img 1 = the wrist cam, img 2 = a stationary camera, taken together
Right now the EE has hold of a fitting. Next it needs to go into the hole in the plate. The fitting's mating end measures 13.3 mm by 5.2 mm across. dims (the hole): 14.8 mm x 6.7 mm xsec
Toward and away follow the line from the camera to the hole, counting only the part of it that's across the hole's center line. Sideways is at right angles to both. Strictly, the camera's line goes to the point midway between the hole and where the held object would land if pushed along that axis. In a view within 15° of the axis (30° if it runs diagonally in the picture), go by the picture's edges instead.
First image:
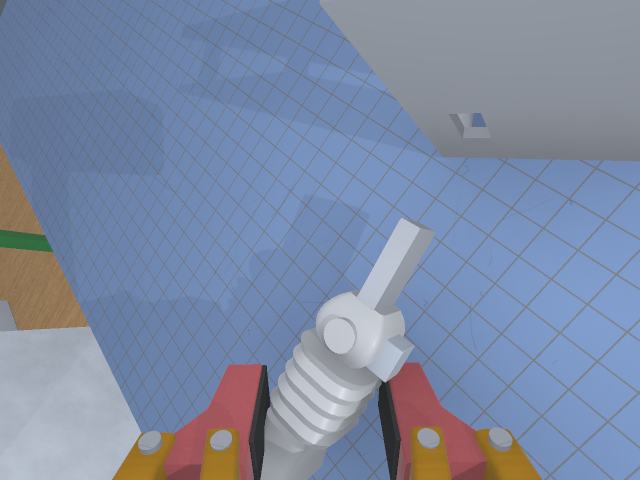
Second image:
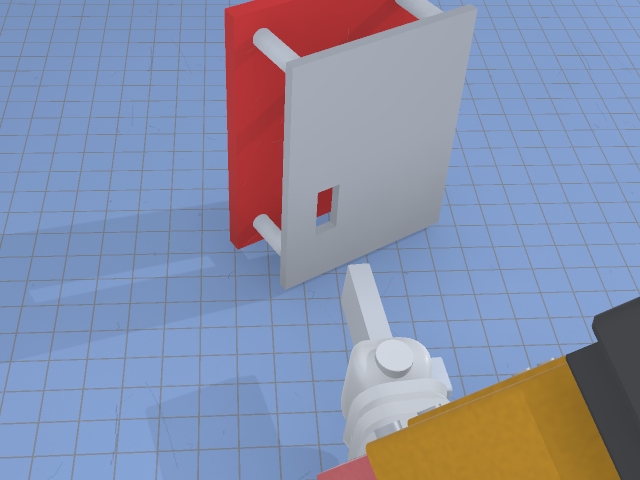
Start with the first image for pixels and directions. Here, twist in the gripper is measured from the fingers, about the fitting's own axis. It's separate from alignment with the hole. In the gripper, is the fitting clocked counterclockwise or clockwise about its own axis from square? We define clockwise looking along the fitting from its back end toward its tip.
counterclockwise
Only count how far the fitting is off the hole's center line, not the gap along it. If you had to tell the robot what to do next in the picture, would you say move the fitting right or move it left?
I'd say move it right.
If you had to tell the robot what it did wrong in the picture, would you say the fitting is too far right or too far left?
I'd say it's too far left.
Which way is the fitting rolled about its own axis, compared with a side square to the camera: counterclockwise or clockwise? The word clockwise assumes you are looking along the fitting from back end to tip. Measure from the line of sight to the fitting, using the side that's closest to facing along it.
counterclockwise
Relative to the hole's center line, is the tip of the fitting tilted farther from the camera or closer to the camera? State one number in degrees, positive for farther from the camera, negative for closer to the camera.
-11.0
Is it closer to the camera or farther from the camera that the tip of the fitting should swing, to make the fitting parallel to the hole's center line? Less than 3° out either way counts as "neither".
farther
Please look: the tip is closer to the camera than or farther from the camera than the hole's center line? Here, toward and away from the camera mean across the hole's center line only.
farther
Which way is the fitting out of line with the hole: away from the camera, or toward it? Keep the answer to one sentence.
It is out of line away from the camera.
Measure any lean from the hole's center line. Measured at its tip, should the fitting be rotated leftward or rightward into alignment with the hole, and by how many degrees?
Leftward, 19.6°
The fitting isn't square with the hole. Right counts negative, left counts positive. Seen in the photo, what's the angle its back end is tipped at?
19.6°
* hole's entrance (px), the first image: (470, 126)
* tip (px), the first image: (419, 225)
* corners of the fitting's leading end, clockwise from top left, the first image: (402, 217), (418, 222), (435, 231), (420, 228)
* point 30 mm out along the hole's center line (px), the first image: (448, 254)
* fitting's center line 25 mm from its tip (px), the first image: (370, 310)
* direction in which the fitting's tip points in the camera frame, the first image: [0.44, -0.87, -0.23]
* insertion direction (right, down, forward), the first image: [0.19, -0.98, 0.04]
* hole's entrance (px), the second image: (327, 210)
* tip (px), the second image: (354, 281)
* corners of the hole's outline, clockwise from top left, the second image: (317, 192), (339, 184), (336, 226), (315, 235)
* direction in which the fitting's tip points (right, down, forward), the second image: [-0.20, -0.73, 0.65]
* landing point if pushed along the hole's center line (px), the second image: (300, 224)
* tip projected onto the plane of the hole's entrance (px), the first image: (436, 128)
